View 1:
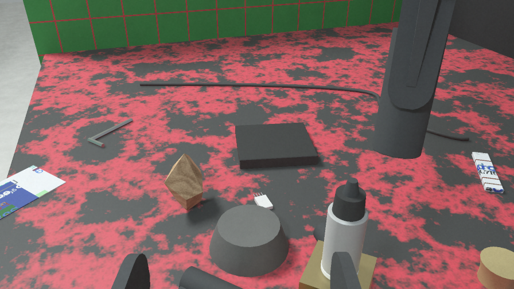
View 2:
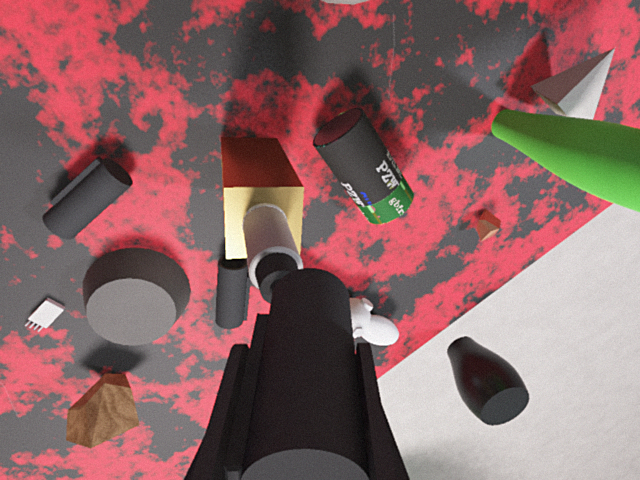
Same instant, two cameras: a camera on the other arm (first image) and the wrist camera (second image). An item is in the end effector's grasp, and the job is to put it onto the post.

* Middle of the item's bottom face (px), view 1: (395, 150)
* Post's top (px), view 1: (352, 180)
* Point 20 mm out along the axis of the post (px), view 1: (358, 140)
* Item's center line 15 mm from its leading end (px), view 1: (403, 113)
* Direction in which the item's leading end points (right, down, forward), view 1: [-0.08, 0.94, 0.33]
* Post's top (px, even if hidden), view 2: (284, 301)
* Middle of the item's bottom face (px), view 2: (310, 300)
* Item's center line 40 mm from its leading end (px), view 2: (306, 455)
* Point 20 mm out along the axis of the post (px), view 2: (296, 347)
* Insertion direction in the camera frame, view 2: [-0.23, -0.46, 0.86]
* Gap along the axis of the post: 0.0204 m
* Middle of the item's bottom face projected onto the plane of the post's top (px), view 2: (295, 257)
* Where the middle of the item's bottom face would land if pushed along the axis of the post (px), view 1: (387, 192)
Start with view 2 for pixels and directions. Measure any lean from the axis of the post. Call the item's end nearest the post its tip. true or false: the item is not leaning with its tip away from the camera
false
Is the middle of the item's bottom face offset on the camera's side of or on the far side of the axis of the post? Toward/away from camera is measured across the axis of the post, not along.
Camera's side
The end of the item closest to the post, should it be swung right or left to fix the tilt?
It should be swung left.
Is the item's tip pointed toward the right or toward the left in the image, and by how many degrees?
Toward the right, 12.5°
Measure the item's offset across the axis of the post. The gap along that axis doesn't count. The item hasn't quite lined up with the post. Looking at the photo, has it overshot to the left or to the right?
It has overshot to the right.
